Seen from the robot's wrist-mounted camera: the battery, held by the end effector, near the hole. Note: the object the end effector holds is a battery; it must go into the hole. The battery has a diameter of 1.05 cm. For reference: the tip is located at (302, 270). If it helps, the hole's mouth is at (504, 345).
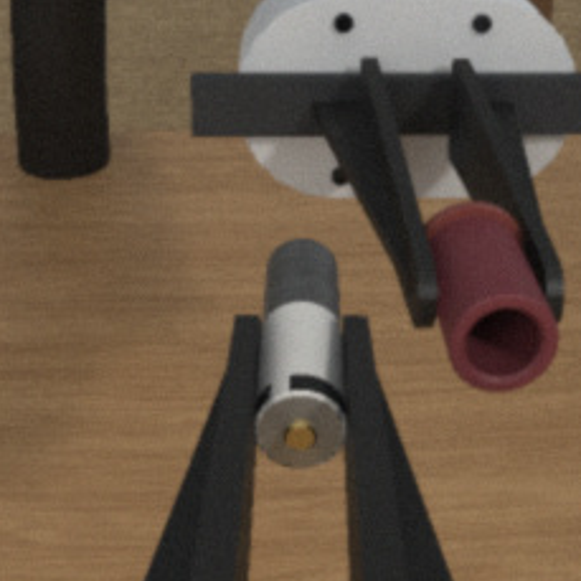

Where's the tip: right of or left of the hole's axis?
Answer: left

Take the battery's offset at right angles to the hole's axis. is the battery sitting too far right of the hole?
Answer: no

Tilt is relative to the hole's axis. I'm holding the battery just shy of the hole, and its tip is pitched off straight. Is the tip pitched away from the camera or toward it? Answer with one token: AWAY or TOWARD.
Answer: AWAY

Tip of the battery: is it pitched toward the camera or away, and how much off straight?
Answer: Away, 1.8°

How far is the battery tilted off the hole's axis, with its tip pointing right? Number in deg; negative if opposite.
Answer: 1.9

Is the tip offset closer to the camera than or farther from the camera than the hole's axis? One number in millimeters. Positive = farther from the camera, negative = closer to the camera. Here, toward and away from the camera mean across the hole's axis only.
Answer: -22.1

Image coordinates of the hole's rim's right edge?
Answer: (542, 335)

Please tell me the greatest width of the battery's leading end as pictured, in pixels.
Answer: 69 px

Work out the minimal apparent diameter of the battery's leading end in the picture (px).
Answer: 62 px

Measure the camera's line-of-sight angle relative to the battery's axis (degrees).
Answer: 24.6°

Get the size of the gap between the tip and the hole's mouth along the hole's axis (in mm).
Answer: 2.1 mm

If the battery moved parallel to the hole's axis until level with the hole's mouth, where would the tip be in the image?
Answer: (301, 264)

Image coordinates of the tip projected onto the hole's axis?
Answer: (507, 352)
